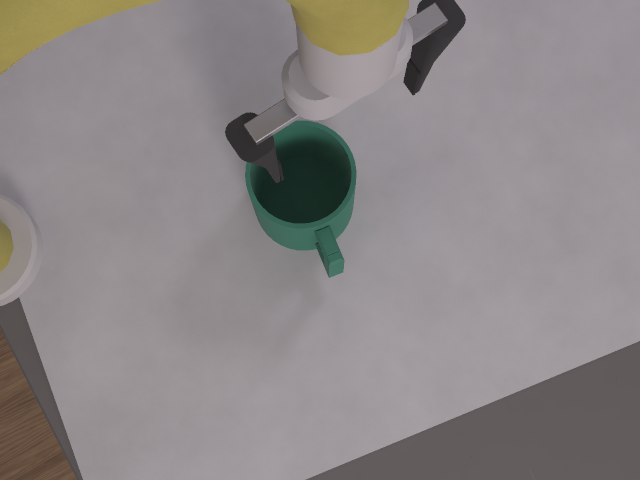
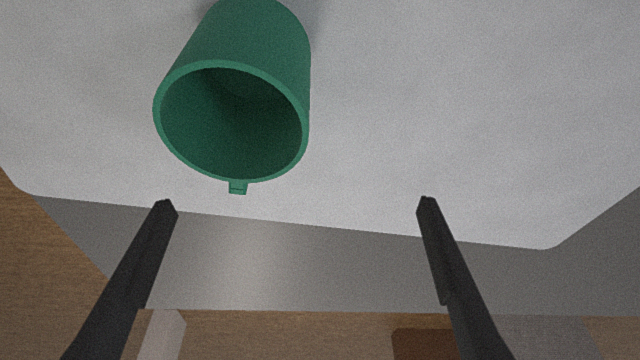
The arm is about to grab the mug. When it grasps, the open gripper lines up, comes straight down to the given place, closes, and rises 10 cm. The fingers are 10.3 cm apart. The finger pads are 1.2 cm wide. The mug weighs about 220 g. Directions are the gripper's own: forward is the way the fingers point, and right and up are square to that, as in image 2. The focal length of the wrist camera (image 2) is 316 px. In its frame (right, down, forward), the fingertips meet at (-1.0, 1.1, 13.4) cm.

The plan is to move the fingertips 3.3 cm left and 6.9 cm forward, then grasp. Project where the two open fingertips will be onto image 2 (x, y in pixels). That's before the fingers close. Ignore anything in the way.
(154, 113) and (333, 111)

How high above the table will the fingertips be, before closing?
6.8 cm

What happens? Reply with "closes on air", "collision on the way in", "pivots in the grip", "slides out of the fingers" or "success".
success

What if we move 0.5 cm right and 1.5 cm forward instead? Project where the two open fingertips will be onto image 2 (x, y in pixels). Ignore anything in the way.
(196, 181) and (422, 178)

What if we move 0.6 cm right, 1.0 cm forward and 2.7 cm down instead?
(211, 224) and (413, 222)
